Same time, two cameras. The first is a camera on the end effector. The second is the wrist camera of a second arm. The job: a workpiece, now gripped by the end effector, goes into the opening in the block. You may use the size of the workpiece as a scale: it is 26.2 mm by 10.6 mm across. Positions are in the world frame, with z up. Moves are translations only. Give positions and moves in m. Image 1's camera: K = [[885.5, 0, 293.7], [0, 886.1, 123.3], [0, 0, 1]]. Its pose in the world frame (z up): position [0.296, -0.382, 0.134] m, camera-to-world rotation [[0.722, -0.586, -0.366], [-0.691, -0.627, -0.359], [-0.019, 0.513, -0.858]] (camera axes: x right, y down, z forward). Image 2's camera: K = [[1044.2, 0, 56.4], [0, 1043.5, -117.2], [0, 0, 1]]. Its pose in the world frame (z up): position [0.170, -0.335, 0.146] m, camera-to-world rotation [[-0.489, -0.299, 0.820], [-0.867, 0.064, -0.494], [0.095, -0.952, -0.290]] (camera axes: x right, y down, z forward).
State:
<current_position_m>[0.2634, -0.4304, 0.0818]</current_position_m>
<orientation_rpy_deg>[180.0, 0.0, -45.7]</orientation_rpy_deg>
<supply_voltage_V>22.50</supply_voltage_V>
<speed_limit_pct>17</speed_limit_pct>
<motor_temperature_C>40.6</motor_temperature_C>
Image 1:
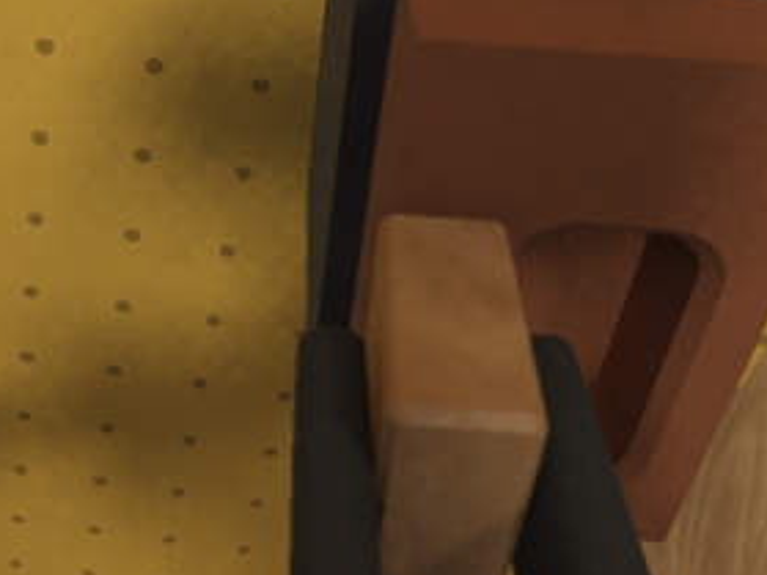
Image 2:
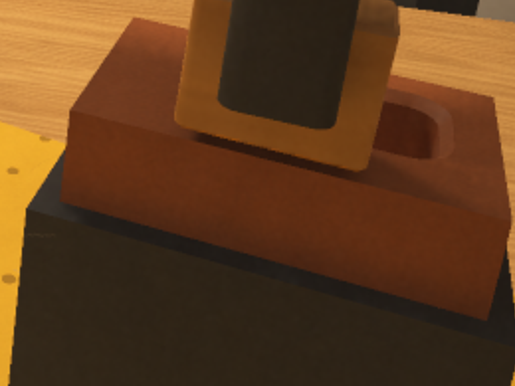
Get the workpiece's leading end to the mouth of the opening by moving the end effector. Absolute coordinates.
[0.2691, -0.4469, 0.0801]

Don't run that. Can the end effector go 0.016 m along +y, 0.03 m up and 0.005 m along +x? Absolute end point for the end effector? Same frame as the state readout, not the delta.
[0.2684, -0.4144, 0.1118]
